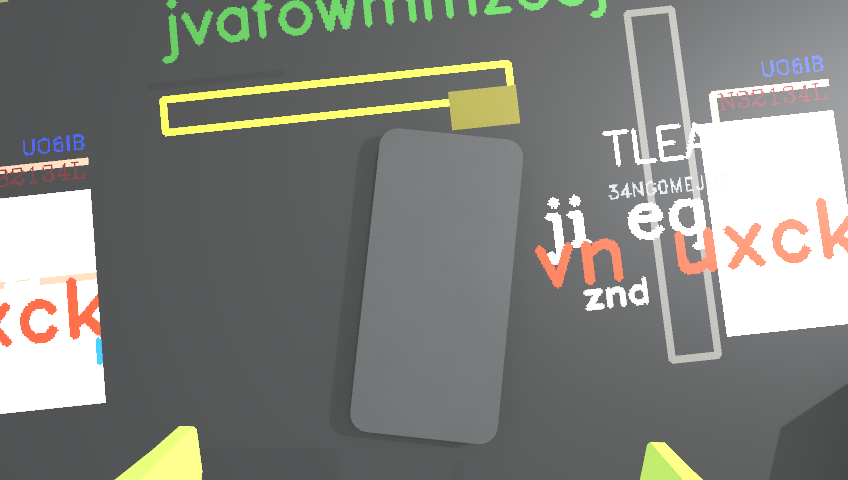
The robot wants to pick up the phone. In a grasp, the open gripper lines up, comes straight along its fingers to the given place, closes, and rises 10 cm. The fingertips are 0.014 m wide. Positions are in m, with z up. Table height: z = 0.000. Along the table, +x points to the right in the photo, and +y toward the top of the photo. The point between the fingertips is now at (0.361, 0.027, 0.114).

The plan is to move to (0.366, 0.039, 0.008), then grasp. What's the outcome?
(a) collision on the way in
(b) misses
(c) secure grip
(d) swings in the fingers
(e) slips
c

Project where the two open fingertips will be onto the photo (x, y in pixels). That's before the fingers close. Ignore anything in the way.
(323, 331) and (546, 338)
